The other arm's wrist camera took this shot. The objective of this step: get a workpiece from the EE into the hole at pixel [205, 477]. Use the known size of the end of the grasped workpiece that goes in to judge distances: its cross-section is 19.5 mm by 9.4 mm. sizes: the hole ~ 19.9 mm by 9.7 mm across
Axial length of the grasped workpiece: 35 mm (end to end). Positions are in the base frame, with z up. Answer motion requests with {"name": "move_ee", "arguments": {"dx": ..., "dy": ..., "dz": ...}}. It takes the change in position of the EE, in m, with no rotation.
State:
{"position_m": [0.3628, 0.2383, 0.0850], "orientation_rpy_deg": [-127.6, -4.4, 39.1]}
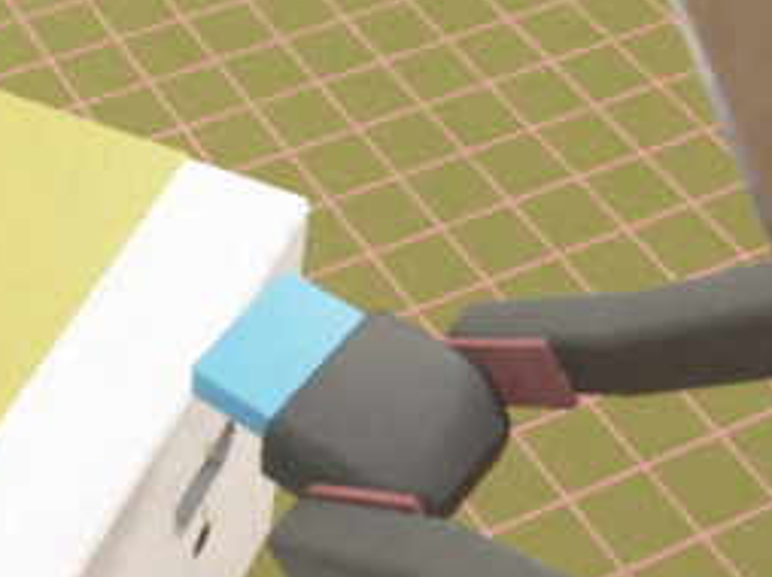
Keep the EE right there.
{"name": "move_ee", "arguments": {"dx": 0.0000, "dy": 0.0000, "dz": 0.0000}}
